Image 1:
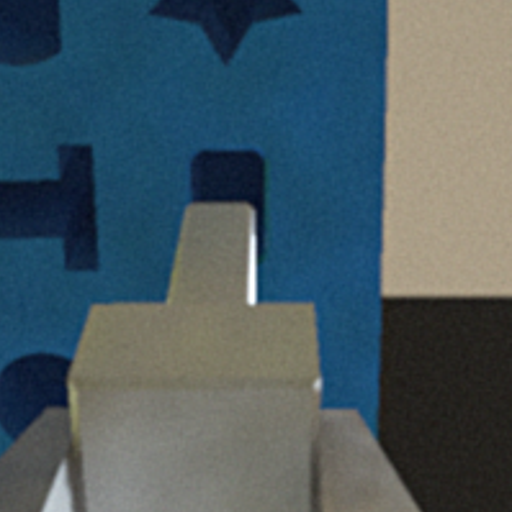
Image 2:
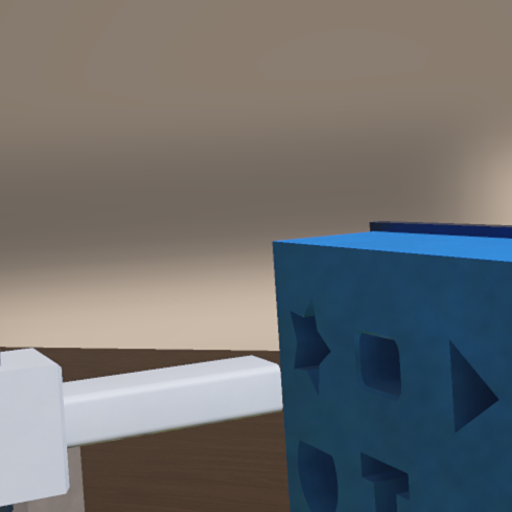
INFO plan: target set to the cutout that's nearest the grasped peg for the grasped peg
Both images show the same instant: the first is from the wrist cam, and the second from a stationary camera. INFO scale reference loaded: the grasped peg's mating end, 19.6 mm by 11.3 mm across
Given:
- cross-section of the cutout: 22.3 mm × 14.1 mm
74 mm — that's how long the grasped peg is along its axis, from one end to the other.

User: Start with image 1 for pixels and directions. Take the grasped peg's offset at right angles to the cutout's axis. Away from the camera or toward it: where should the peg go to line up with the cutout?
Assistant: Away from it

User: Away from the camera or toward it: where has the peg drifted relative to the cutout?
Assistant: Toward it
